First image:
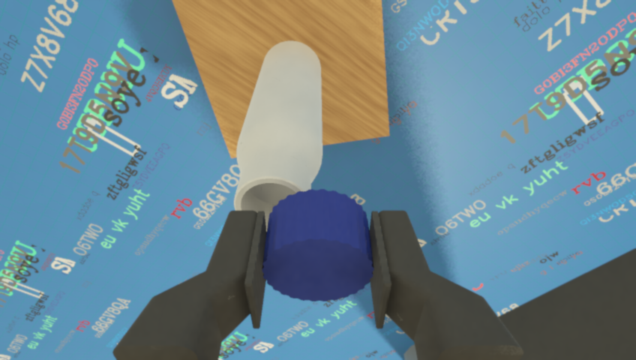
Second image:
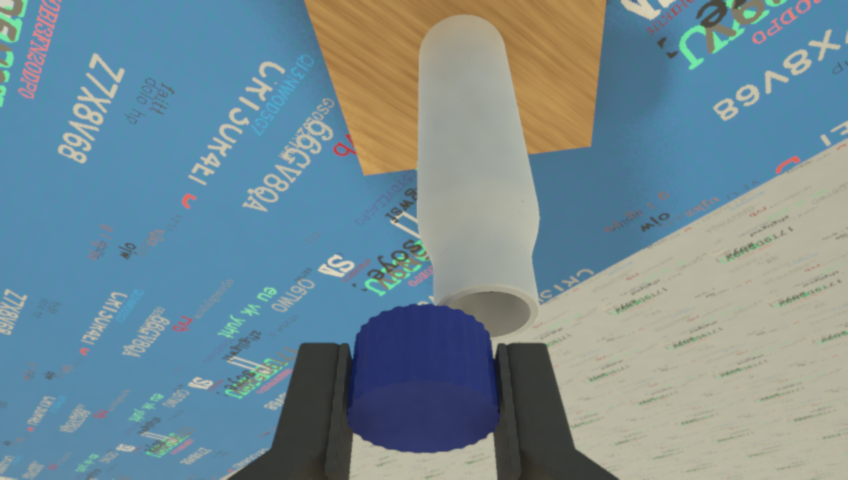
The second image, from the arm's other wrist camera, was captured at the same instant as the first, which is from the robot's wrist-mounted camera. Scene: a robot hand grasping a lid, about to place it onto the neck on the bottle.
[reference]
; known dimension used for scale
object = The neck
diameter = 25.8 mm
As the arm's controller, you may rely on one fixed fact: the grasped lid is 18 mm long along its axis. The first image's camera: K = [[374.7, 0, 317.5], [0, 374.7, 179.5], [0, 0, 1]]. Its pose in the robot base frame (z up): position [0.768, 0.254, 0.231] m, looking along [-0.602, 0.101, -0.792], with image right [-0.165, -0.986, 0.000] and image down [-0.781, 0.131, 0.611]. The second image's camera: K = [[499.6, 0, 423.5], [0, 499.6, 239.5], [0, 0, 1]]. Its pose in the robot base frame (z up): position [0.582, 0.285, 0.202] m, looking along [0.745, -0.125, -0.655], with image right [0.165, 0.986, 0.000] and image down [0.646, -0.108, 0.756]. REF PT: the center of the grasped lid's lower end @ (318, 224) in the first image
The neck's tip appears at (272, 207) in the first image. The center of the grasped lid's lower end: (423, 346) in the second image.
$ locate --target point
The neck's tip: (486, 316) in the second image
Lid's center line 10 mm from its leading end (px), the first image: (317, 249)
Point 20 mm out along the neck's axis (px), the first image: (265, 252)
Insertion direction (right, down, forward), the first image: [0.00, -0.61, 0.79]
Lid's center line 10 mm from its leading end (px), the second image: (423, 385)
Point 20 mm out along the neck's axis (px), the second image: (494, 395)
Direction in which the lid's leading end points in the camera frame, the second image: [0.00, -0.69, 0.72]
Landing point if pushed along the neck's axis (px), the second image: (423, 316)
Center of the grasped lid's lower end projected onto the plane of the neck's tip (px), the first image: (318, 207)

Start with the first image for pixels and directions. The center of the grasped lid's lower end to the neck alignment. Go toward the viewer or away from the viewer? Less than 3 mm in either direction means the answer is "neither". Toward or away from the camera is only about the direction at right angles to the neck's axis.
neither

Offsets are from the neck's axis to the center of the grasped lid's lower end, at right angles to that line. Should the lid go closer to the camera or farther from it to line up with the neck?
Farther

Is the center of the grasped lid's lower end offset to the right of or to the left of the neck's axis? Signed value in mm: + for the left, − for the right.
-15.4

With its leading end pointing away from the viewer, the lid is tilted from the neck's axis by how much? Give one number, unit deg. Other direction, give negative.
-5.5
